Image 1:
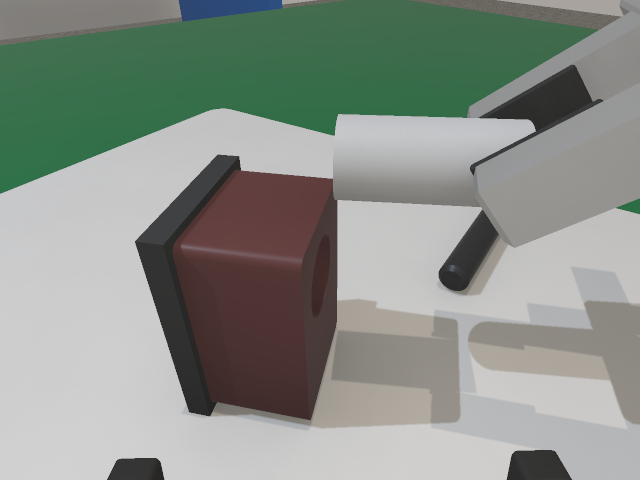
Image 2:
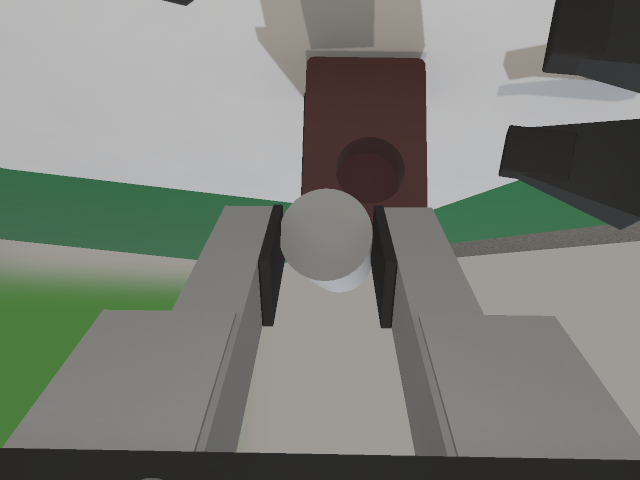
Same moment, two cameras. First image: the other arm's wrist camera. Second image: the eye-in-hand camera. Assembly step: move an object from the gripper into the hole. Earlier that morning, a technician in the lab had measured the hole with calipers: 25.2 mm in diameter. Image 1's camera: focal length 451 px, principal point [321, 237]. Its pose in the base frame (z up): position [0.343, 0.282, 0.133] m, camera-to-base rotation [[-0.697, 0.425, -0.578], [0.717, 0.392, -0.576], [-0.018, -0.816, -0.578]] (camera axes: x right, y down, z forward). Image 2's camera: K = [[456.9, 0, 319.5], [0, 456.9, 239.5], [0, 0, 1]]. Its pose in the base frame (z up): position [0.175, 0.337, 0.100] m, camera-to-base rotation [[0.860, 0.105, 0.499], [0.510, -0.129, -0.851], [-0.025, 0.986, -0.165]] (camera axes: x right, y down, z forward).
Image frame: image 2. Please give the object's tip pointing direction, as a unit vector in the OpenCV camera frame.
[0.11, 0.17, 0.98]
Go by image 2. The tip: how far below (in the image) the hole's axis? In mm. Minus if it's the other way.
33.0
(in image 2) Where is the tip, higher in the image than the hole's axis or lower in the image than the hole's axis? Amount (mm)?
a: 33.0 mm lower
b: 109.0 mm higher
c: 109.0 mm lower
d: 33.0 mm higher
a
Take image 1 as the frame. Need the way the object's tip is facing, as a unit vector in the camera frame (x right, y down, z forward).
[-0.99, -0.06, 0.11]
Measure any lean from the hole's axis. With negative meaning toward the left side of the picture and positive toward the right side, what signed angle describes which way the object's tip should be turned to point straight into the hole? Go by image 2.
-5°
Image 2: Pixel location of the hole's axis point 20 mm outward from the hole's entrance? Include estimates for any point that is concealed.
[376, 149]
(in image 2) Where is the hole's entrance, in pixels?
[370, 169]
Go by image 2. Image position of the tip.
[338, 259]
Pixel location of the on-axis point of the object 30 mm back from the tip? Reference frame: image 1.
[450, 162]
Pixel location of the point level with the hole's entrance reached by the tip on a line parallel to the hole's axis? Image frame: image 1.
[327, 157]
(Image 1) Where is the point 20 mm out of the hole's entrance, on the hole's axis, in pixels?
[389, 284]
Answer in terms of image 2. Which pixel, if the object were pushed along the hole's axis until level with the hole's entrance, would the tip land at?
[338, 260]
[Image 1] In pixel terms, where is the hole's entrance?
[321, 275]
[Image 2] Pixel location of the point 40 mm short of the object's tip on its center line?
[328, 239]
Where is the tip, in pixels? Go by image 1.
[337, 157]
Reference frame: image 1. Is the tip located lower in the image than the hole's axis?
no
